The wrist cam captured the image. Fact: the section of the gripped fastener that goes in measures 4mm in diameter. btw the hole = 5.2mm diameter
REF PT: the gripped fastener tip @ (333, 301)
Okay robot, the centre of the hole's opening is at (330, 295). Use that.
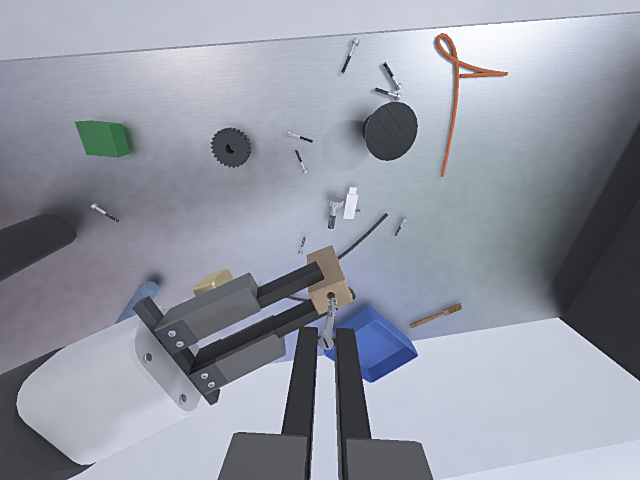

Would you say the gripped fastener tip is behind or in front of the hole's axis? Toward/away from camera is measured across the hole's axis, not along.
In front
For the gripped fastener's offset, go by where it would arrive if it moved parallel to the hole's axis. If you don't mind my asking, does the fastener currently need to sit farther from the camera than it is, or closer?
farther
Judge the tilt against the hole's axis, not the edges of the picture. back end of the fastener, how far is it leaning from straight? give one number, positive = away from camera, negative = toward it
-3°
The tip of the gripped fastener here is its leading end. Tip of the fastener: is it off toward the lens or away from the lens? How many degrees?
Away from the lens, 3°
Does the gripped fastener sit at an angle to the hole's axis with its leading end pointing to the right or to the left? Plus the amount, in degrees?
12 degrees right
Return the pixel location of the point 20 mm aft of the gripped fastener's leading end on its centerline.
(329, 324)
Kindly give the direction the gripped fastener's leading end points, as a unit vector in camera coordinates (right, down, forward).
[0.15, -0.31, 0.94]
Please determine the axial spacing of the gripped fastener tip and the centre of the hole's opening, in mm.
12
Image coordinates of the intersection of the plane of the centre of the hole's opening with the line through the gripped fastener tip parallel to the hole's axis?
(330, 290)
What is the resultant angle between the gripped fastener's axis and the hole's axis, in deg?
13
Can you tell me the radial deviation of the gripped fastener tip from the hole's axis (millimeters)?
4
